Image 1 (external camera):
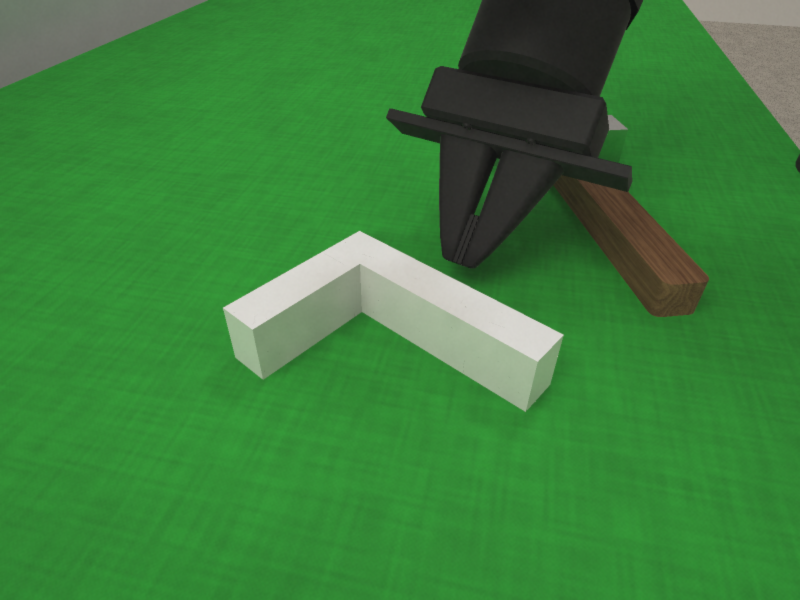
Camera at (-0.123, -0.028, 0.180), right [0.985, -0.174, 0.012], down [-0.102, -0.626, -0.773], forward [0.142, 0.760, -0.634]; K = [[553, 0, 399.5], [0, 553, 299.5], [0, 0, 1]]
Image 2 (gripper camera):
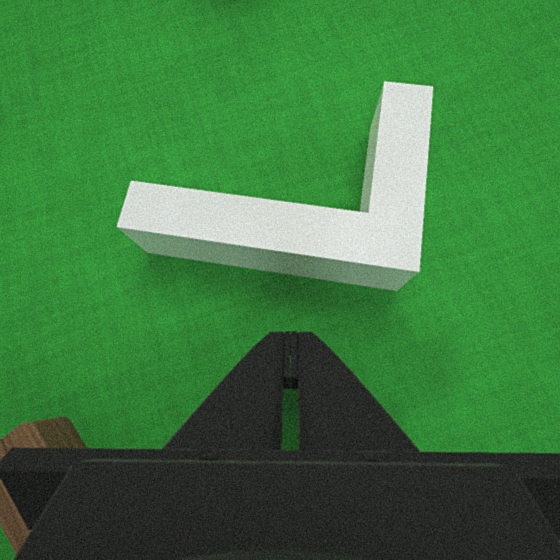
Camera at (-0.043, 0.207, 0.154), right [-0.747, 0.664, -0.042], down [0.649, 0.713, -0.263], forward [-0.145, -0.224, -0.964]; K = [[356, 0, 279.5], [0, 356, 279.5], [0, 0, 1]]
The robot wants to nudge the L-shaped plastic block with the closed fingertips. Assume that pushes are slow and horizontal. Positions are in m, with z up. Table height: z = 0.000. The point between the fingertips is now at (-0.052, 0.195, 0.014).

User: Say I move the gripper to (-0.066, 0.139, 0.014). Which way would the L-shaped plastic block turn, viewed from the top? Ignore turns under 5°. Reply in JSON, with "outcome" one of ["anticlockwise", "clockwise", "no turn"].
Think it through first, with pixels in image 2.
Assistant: The push goes from (291, 336) to (228, 218).
In image 2, it goes mostly up.
The center of mass is at (313, 213).
The push's line passes left of the center of mass.
Pushing up, left of the center of mass, turns it clockwise.
Answer: {"outcome": "clockwise"}
